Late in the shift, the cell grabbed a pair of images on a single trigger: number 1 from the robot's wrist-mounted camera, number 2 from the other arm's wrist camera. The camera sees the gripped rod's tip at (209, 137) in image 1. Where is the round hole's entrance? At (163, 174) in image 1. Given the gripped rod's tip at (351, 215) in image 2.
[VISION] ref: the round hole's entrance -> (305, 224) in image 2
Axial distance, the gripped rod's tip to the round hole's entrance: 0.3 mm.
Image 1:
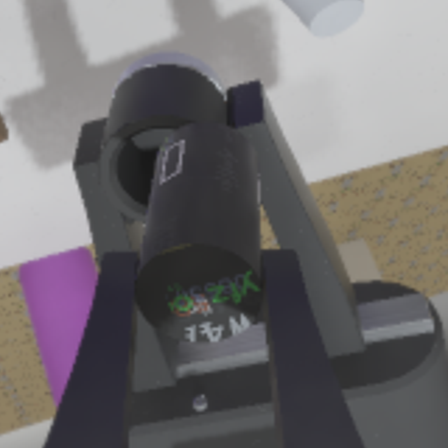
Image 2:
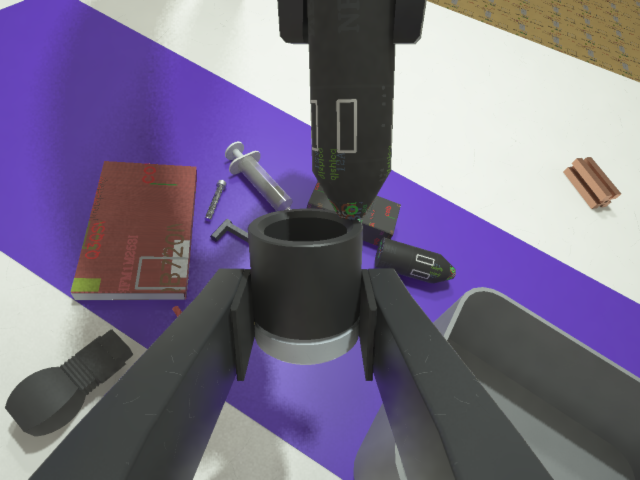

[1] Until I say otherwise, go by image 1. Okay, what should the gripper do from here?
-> Shift the gripped rod 10.7 mm left and 11.6 mm to the far side. Then guide it straight in.
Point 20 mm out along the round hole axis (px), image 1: (159, 221)
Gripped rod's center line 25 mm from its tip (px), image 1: (205, 193)
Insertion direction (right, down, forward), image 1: [0.02, -0.59, 0.80]
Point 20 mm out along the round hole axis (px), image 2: (304, 155)
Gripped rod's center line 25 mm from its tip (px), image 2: (351, 132)
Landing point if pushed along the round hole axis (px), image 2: (351, 216)
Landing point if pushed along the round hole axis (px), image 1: (209, 136)
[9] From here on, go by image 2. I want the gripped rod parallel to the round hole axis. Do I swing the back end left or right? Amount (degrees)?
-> 1° right
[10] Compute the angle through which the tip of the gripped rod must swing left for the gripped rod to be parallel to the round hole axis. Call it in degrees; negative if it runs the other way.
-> 1
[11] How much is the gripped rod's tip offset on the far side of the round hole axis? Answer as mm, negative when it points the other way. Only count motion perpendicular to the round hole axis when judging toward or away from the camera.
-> 7.8
